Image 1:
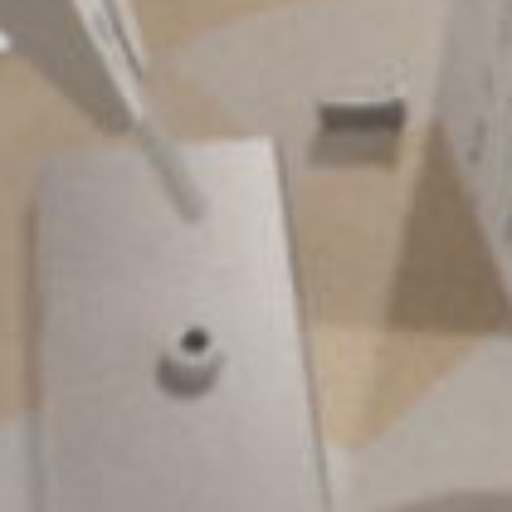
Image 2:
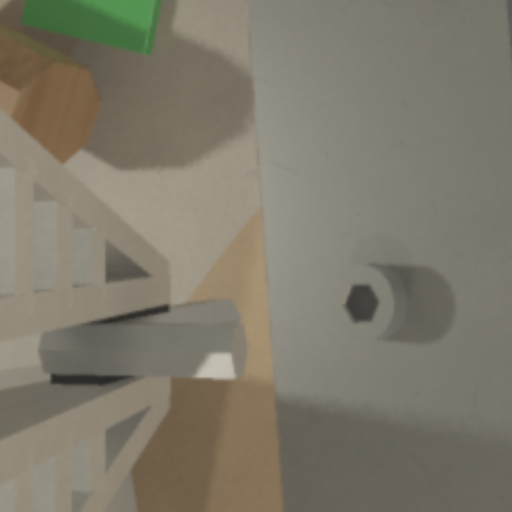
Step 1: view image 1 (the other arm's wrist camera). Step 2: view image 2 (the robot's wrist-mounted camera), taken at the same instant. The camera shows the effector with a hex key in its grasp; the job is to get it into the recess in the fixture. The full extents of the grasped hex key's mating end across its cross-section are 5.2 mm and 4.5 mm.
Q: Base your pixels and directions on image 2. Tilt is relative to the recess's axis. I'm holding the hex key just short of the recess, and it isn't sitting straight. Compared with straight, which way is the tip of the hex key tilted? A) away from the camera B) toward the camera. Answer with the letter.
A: A

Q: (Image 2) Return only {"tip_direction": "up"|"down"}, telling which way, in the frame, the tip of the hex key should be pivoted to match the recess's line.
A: {"tip_direction": "down"}

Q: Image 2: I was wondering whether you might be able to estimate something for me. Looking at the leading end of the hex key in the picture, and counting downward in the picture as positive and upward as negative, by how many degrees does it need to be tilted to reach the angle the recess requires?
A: +2°
